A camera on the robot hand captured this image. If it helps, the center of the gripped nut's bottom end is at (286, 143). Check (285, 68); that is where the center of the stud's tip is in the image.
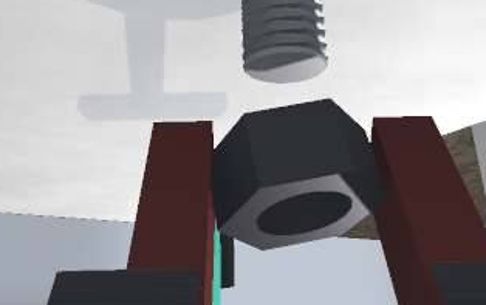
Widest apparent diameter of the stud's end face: 80 px
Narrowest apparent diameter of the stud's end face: 31 px
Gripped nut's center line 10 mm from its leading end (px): (296, 183)
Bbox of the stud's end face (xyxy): [246, 52, 325, 83]
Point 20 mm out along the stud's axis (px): (290, 156)
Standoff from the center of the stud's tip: 14.8 mm
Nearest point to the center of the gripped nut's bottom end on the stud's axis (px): (289, 132)
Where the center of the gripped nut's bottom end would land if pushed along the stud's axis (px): (282, 82)
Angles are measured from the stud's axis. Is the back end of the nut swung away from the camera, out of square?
No
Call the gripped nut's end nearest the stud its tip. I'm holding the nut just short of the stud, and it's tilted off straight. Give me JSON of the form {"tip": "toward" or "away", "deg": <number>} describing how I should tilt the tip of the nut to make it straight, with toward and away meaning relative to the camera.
{"tip": "toward", "deg": 13}
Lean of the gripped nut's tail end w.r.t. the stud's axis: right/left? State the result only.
Right
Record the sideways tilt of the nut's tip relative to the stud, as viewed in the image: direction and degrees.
Left, 10°
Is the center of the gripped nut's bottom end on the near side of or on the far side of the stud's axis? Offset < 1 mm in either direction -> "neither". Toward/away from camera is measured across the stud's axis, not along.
Far side
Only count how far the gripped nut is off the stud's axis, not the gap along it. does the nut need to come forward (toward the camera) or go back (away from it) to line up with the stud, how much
forward, 8.4 mm
